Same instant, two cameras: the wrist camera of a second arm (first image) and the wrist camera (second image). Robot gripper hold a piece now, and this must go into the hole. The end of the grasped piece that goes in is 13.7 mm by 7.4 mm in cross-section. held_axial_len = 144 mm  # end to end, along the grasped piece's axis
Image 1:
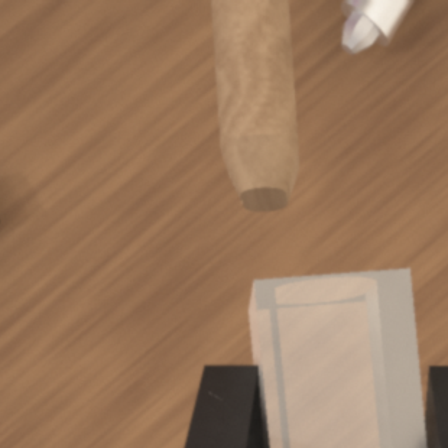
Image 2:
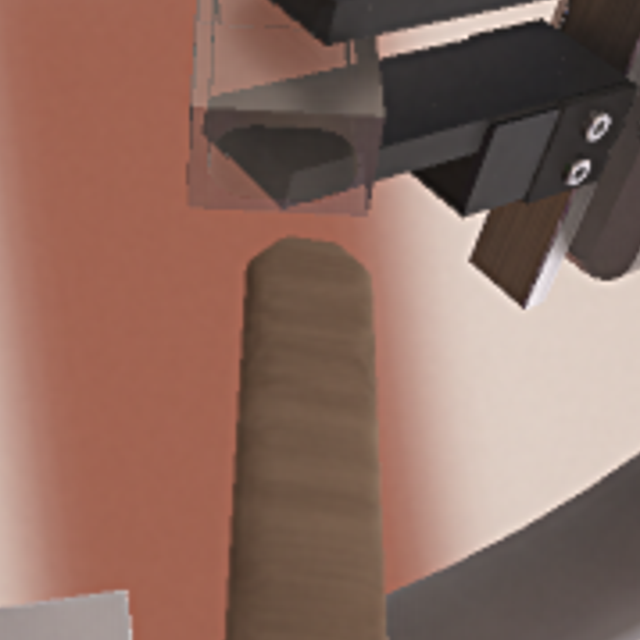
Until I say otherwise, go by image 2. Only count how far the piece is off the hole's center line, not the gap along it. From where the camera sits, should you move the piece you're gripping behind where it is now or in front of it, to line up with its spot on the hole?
In front
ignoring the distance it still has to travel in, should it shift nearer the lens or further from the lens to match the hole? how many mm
nearer the lens, 5.4 mm
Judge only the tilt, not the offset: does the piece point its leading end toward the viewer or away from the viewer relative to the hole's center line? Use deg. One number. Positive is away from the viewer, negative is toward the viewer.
2
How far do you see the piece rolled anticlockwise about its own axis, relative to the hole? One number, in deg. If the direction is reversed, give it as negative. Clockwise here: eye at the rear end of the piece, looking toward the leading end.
-6
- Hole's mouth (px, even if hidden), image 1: [320, 291]
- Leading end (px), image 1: [264, 200]
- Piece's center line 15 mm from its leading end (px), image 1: [254, 49]
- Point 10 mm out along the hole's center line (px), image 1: [311, 195]
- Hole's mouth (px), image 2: [282, 164]
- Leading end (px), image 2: [309, 254]
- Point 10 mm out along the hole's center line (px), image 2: [283, 225]
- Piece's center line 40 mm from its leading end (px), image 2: [306, 556]
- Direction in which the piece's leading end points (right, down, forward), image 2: [0.03, -0.72, 0.69]
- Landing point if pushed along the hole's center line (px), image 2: [307, 199]
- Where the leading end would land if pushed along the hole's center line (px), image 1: [273, 290]
